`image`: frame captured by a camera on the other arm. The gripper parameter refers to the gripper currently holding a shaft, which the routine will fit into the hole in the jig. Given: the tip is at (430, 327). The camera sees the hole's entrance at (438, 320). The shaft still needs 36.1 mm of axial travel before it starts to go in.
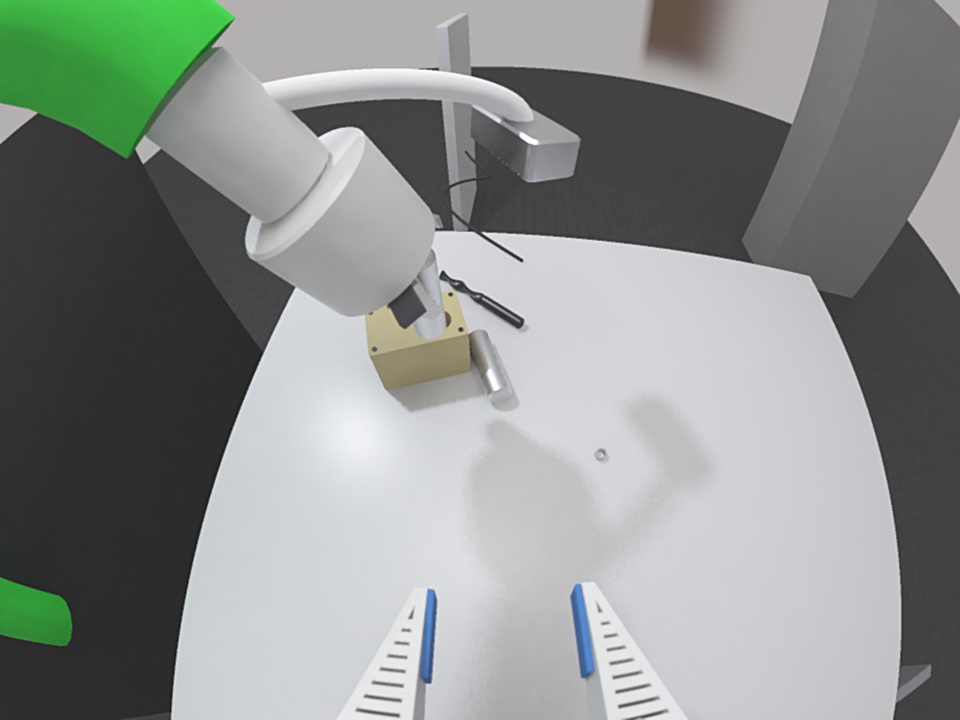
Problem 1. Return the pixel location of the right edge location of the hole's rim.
(451, 317)
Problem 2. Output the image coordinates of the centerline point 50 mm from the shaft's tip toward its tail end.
(420, 279)
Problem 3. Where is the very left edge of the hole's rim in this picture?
(424, 322)
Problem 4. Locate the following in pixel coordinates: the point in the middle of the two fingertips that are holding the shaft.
(427, 299)
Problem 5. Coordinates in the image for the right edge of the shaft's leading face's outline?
(443, 325)
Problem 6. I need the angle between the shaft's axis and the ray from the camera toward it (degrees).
37°
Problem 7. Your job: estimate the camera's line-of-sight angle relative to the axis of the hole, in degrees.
40°
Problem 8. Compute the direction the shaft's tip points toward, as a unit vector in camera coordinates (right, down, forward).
[0.03, 0.53, 0.85]
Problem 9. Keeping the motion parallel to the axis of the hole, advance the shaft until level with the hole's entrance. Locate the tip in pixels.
(436, 356)
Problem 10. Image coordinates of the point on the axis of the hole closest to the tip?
(432, 290)
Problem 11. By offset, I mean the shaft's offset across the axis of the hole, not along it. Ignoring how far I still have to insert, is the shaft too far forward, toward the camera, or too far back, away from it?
It's too far forward.
